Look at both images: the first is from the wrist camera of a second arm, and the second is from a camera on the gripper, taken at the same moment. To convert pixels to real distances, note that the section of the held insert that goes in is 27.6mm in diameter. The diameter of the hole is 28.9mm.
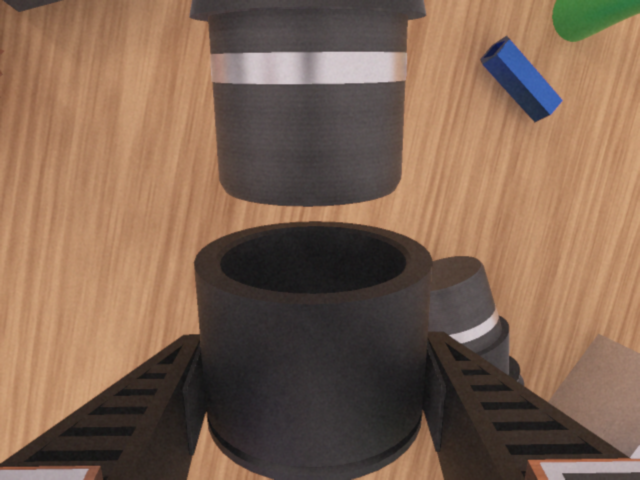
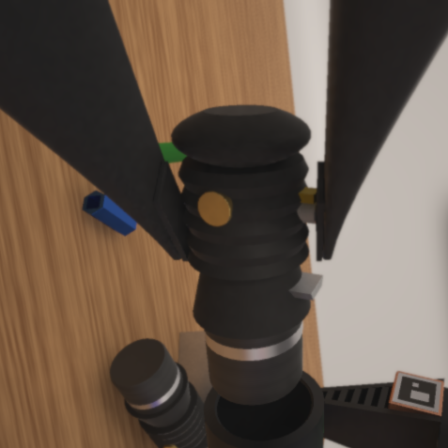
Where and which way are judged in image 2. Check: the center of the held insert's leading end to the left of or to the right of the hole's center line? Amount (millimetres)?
Left, 1.9 mm
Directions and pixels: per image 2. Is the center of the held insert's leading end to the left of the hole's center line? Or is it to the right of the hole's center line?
Left
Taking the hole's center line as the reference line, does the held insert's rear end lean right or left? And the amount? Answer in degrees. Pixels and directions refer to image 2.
Left, 0.2°
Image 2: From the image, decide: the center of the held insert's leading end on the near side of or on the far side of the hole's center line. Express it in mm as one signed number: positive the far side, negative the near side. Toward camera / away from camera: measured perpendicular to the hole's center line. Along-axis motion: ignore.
0.6
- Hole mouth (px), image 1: [313, 254]
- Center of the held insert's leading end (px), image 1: [310, 185]
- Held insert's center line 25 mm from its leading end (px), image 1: [308, 8]
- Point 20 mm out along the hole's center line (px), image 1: [312, 124]
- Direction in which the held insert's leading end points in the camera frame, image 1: [0.01, 0.95, 0.31]
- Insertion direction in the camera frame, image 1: [0.00, 0.95, 0.32]
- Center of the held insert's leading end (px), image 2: [256, 372]
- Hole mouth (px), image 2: [264, 401]
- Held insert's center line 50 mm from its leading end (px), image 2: [247, 215]
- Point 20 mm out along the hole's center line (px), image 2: [262, 347]
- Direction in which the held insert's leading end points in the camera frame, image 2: [0.00, 0.92, 0.39]
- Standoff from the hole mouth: 10.6 mm
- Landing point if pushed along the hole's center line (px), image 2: [258, 400]
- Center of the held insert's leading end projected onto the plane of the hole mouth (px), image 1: [311, 250]
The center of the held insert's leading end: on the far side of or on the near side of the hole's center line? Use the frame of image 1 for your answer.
Far side
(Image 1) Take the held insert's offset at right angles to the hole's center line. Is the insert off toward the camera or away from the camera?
away from the camera
